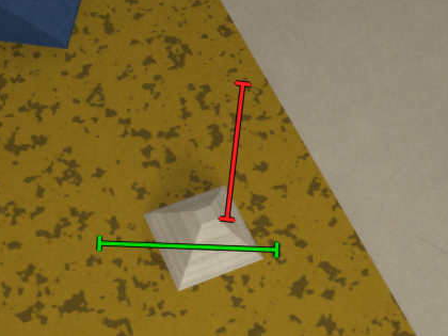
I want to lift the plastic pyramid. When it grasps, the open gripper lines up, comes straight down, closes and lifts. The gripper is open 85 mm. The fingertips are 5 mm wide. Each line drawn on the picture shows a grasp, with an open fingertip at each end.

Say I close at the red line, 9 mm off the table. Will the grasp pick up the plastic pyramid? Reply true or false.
false
